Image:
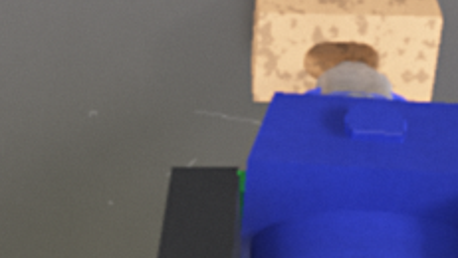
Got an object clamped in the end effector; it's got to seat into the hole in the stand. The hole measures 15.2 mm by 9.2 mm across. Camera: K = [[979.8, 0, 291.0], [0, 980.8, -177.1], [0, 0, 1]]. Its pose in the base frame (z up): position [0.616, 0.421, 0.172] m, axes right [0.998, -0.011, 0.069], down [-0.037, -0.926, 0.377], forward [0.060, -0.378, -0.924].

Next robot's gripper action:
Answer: Swing the object's back end 4° to the right, pivoting on its leading end. Shift the object 1.7 mm to the left. Then slide it straight in.
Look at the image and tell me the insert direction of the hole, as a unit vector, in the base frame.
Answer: [0.00, 0.00, -1.00]
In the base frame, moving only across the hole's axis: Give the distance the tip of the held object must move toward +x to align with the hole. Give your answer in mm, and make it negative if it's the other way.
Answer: -1.6
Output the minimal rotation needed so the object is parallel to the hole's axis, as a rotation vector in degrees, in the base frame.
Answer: [0, 4, 0]
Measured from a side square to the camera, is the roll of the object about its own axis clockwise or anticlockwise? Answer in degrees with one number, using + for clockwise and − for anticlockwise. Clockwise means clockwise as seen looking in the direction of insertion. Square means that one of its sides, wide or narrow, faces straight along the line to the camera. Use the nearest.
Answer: 10
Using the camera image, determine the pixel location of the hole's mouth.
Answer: (341, 61)
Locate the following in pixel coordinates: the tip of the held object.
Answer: (351, 70)
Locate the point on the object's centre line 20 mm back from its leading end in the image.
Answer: (358, 140)
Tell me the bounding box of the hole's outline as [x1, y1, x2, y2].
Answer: [303, 41, 379, 81]
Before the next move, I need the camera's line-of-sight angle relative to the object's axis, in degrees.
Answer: 36
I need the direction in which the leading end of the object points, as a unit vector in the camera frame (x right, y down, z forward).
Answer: [0.00, -0.37, 0.93]
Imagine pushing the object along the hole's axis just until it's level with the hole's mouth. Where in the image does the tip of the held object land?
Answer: (349, 59)
